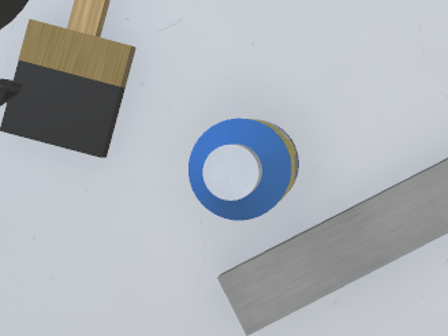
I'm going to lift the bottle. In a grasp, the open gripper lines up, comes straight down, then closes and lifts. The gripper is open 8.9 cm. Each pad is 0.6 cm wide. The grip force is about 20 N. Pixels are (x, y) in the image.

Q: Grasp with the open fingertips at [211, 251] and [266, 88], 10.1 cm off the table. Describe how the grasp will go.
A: It's held firmly, and lifts cleanly.
